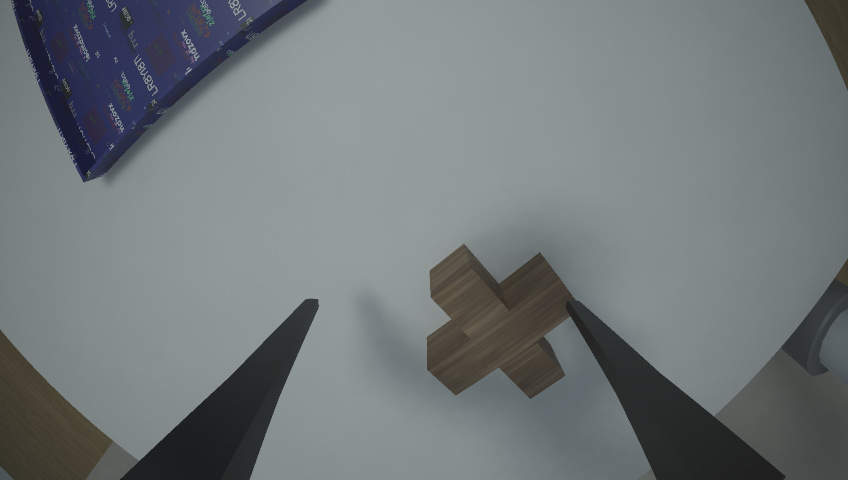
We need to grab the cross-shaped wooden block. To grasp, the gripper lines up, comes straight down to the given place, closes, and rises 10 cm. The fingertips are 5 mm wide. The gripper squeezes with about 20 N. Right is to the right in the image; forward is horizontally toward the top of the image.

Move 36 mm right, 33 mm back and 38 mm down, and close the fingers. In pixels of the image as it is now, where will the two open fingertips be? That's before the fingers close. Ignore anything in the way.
(405, 324) and (595, 321)

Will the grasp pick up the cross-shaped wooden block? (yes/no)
yes
